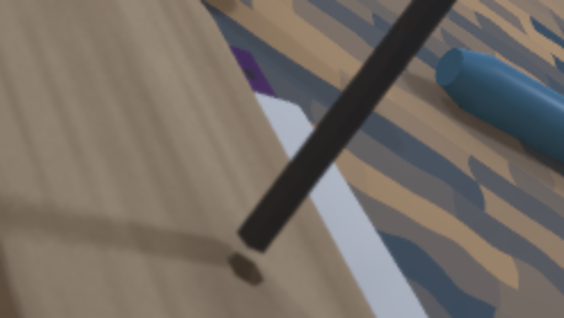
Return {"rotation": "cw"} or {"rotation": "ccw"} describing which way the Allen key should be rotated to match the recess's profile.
{"rotation": "cw"}
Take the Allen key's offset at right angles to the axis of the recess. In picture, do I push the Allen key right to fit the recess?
Yes
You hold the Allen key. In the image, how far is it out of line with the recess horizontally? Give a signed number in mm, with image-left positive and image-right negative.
+1.3 mm
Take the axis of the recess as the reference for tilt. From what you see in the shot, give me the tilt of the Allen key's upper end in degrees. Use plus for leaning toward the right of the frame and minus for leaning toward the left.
-3°
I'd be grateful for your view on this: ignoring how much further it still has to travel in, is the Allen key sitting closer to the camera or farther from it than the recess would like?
farther
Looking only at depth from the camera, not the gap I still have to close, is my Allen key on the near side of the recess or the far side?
It's on the far side.
